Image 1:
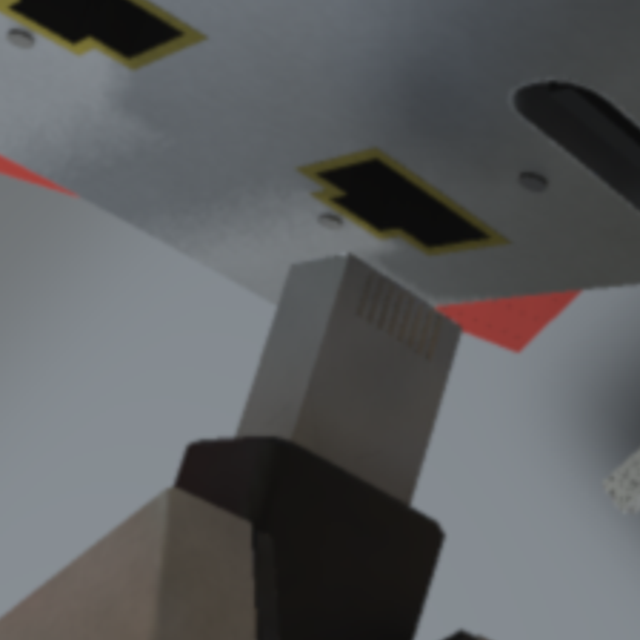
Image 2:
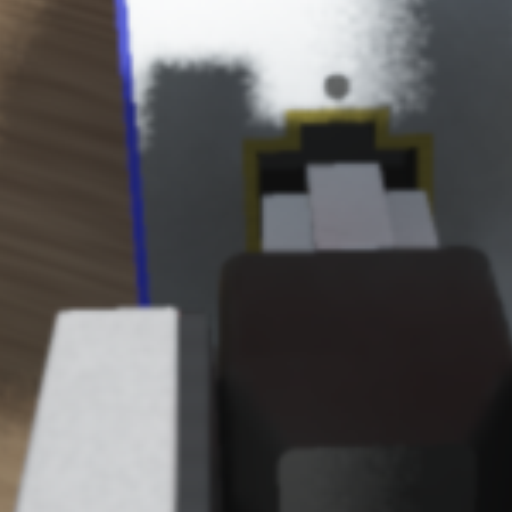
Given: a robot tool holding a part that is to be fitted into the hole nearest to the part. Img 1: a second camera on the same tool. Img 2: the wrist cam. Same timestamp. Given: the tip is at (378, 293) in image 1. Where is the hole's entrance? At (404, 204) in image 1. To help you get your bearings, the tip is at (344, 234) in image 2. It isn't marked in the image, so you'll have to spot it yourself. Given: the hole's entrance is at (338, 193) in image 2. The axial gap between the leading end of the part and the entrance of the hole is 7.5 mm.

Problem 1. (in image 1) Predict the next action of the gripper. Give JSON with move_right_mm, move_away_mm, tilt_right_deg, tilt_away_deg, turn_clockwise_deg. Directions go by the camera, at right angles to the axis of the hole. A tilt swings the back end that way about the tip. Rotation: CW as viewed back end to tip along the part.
{"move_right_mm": -0.1, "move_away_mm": 0.2, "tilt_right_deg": 0, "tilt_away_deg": 0, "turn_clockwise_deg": 0}
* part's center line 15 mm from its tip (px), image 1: (319, 482)
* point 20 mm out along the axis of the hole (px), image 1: (329, 450)
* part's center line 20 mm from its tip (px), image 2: (360, 361)
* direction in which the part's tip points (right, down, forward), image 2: [0.03, -0.55, 0.84]
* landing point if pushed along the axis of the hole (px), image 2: (339, 195)
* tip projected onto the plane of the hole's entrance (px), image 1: (405, 203)
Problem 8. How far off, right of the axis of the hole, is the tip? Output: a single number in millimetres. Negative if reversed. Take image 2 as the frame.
0.0
